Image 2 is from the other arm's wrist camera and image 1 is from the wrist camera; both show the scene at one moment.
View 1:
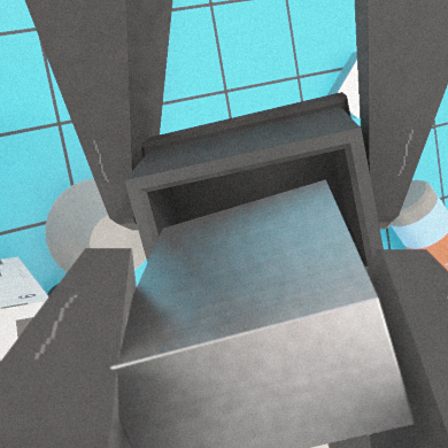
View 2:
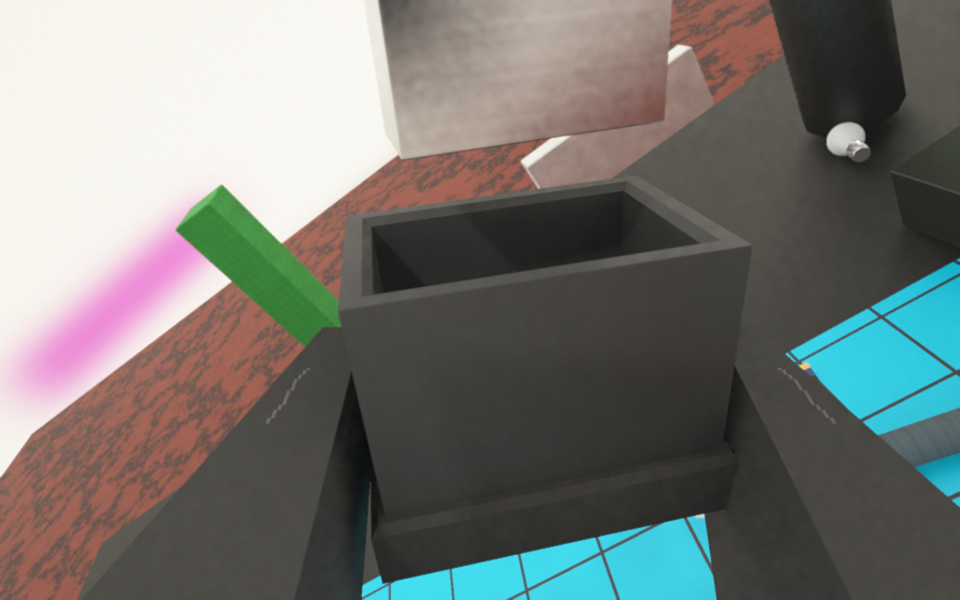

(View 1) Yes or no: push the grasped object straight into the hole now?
No. Twist the grasped object 5° clockwise, as seen from its rear end. Then slide it straight in.

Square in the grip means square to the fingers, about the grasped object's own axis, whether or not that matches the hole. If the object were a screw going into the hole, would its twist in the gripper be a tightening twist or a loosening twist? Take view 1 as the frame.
It would be a loosening twist of 19 degrees.

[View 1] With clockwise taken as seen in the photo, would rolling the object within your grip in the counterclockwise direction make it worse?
Yes
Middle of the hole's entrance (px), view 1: (256,230)
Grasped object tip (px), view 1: (254,242)
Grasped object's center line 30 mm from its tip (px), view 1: (254,362)
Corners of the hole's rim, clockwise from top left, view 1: (145,193), (345,149), (368,268), (176,304)
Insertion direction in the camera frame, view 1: [0.11, -0.26, 0.96]
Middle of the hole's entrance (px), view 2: (519,228)
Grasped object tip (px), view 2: (517,129)
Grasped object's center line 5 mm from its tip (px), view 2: (514,65)
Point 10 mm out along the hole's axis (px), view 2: (513,119)
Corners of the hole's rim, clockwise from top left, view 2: (369,219), (623,183), (707,238), (371,290)
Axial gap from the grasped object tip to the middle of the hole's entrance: 9 mm
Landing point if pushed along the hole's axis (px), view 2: (523,233)
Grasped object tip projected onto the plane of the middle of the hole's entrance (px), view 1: (254,220)
